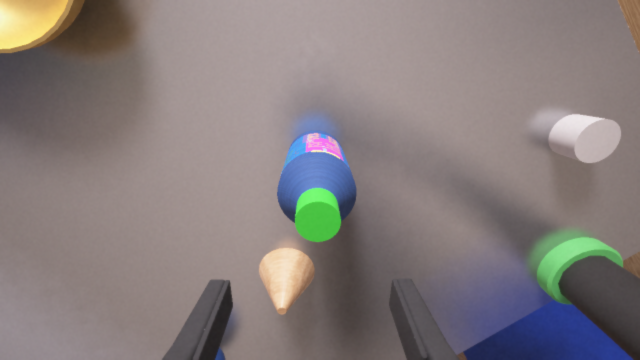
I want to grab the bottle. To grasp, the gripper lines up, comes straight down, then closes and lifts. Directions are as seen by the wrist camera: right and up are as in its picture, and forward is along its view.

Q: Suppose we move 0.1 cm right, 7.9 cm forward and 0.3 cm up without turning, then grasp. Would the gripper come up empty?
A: Yes
